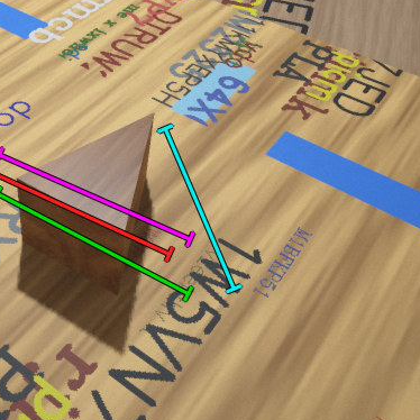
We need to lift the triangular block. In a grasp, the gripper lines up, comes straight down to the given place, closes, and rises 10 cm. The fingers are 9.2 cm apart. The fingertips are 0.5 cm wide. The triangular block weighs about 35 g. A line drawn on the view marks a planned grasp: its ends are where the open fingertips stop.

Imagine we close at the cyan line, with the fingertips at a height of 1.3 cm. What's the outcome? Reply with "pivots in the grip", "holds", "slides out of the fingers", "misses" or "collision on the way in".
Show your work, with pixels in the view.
Open fingertips: (165, 128) and (233, 288)
Way in: clear.
Between the pads: nothing. They close 1.0 cm to the side of it.
Answer: misses
